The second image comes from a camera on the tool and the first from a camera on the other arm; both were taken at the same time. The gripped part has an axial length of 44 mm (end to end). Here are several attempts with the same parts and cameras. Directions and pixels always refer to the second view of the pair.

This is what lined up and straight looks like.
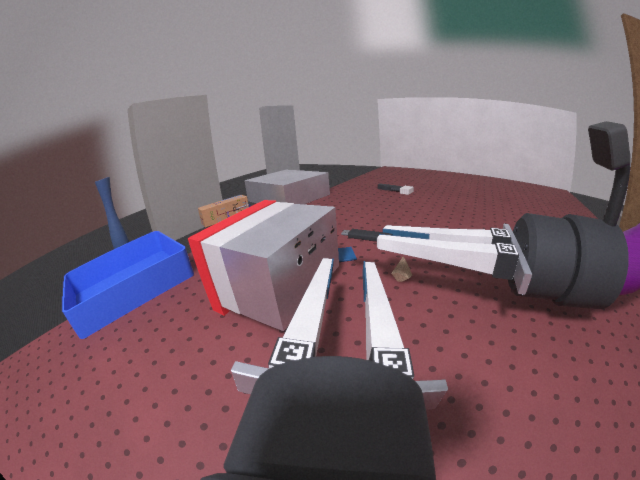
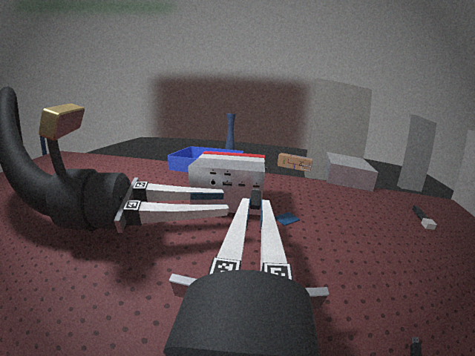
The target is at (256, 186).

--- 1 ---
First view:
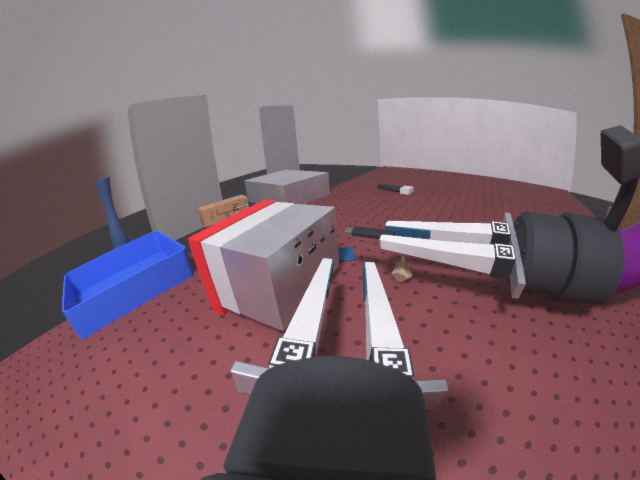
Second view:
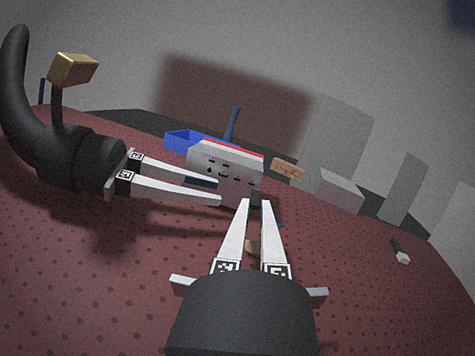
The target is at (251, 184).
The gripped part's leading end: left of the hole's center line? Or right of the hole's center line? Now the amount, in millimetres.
right, 6.6 mm
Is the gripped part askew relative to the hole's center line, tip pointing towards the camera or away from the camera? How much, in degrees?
0°
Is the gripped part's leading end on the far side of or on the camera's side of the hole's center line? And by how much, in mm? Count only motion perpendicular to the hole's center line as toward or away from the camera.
far side, 2.4 mm
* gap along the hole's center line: 10.8 mm

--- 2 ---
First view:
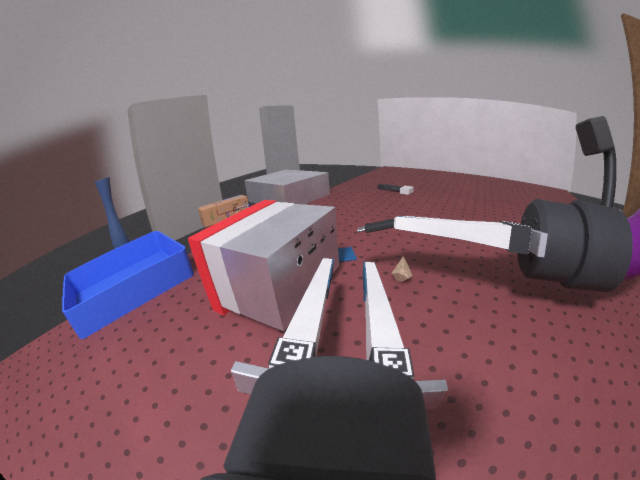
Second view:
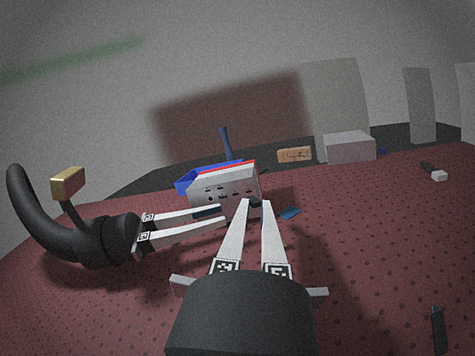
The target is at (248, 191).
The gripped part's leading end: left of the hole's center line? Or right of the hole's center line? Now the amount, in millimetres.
right, 0.9 mm
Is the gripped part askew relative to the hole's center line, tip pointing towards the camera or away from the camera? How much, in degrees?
away, 17°
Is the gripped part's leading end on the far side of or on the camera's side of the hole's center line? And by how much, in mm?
camera's side, 3.4 mm
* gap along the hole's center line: 23.8 mm

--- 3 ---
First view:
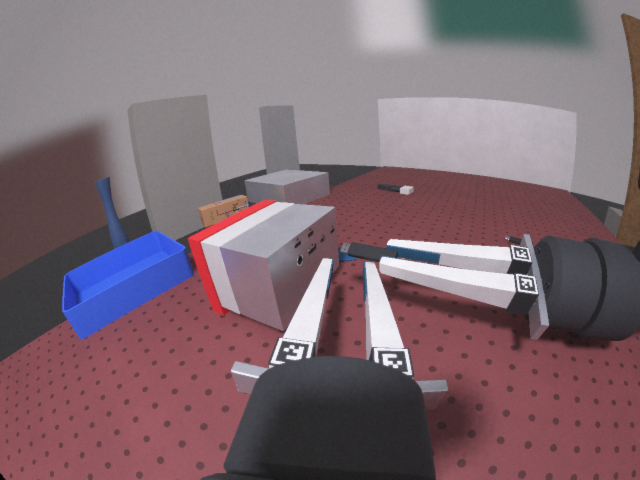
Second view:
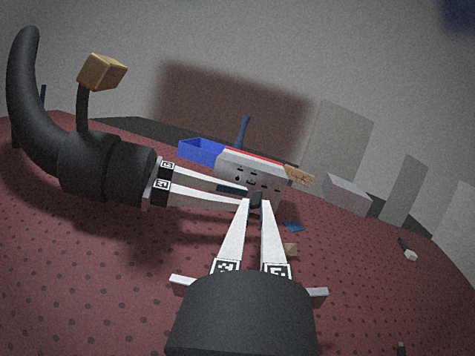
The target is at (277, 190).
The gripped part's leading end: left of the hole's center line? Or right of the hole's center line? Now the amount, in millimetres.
left, 24.3 mm
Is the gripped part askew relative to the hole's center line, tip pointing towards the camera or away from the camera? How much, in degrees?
away, 2°
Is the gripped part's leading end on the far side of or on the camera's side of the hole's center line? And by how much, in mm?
camera's side, 11.8 mm
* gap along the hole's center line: 21.2 mm
